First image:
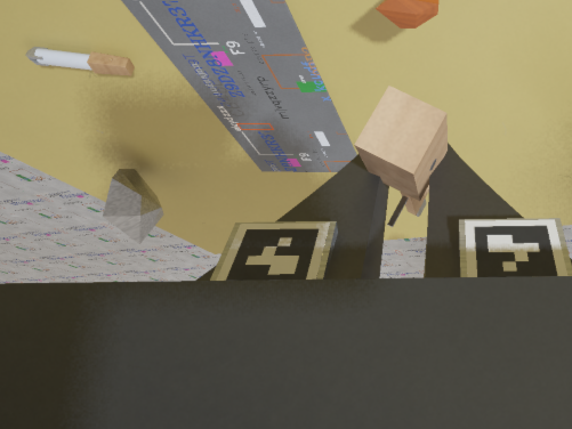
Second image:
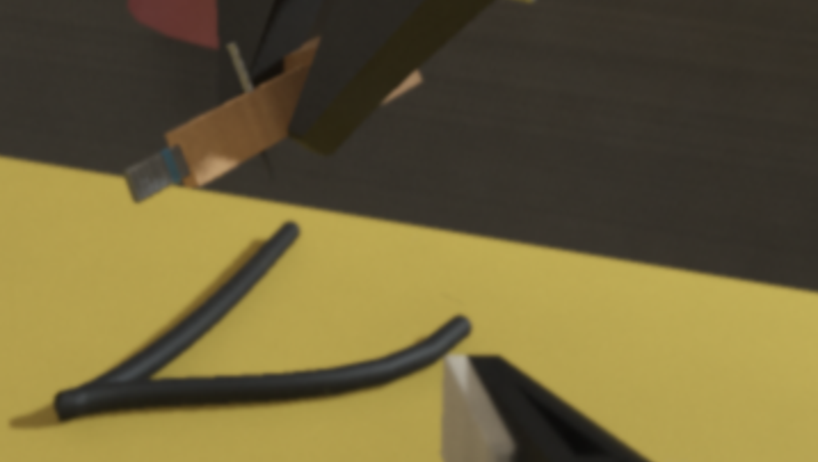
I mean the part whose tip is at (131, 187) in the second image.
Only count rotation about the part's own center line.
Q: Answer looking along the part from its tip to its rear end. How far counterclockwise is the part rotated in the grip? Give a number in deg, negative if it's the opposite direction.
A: 27.8
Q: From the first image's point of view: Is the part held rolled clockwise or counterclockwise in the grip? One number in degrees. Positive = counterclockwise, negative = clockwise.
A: -27.8
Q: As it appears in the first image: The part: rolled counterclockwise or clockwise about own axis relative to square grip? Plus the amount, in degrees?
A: 27.8 deg clockwise
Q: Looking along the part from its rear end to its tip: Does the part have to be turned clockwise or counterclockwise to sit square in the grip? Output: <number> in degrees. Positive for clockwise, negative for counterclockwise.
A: -27.8
